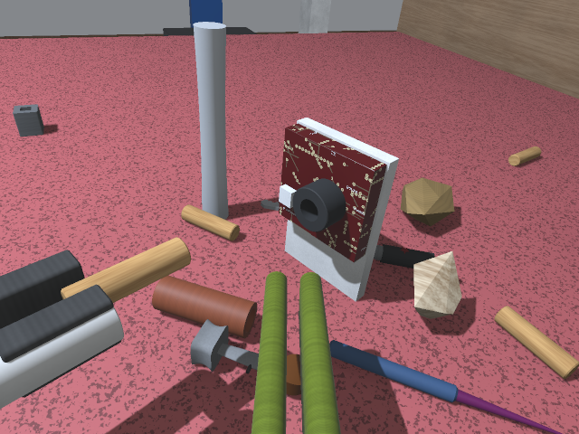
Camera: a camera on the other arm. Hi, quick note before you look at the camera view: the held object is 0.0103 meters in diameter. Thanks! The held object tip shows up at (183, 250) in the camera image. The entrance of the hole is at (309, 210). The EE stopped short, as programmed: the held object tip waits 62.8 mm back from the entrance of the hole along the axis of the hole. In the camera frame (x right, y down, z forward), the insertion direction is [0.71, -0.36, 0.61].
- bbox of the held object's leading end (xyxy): [176, 238, 191, 262]
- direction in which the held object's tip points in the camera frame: [0.72, -0.37, 0.59]
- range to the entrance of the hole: 18.4 cm
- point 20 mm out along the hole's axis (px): (276, 227)
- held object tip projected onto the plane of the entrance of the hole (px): (308, 190)
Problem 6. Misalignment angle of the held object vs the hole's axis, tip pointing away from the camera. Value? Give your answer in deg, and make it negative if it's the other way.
-1
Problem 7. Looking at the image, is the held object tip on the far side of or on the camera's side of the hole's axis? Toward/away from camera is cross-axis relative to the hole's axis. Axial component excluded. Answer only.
camera's side
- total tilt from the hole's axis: 1°
